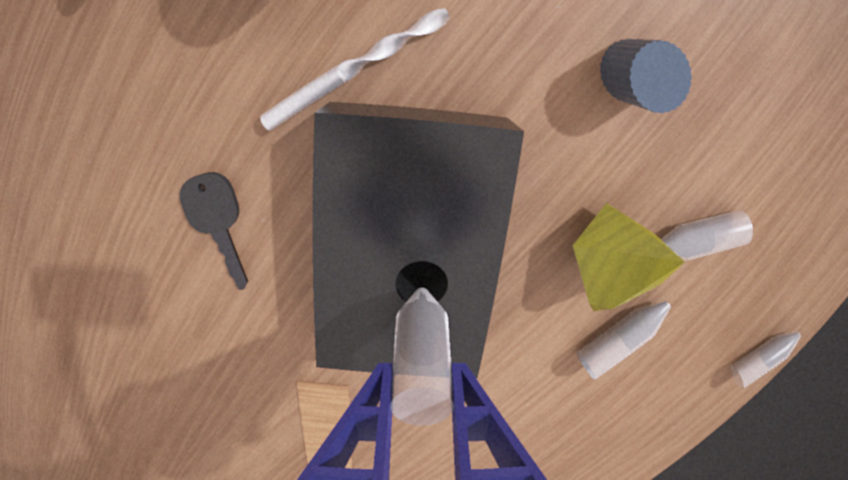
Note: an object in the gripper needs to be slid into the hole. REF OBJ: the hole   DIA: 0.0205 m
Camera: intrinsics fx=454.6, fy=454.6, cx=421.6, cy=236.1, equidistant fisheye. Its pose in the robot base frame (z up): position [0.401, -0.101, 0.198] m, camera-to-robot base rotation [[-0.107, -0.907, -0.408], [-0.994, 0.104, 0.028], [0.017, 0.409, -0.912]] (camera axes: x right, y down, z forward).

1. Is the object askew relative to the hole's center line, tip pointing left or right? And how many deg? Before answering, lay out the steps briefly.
Tip at [421, 292]
50 mm back along its center line: [422, 397]
If it were straight, that would be at [424, 384]
The difference has a component of 3.2 px left
At about 3.54 px/mm, that's 3.2 / 3.54 = 0.9 mm
Its rear end leans asin(0.9 / 50) = 1° that way, so its tip points right
So: right, 1 degree
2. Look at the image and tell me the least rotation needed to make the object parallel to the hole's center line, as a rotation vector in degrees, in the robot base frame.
[2, 6, 0]
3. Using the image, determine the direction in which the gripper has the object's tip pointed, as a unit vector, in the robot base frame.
[0.10, -0.03, -0.99]
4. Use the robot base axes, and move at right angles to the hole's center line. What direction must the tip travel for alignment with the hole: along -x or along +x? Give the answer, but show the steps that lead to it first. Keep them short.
Move right ≈ 0.1 mm, along [-0.08, -1.00, 0.00]
Move farther from the camera ≈ 0.9 mm, along [-1.00, 0.08, 0.00]
x: 0.1 × -0.08 + 0.9 × -1.0 = -0.9 mm
So: -x
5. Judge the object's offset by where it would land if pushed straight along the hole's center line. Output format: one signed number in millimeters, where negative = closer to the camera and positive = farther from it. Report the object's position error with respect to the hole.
-0.9
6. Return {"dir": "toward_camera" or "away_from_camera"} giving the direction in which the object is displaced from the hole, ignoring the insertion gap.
{"dir": "toward_camera"}
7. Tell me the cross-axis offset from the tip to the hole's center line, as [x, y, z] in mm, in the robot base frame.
[-0.9, 0.0, 0.0]
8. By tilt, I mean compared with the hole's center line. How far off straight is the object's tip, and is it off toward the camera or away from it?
6°, toward the camera
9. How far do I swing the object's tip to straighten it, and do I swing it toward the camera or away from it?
6°, away from the camera
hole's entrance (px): [421, 284]
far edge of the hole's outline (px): [422, 306]
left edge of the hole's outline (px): [395, 285]
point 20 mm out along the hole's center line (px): [422, 313]
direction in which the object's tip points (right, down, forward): [0.00, -0.50, 0.87]
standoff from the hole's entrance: 7.6 mm
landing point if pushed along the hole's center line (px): [421, 282]
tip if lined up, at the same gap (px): [422, 294]
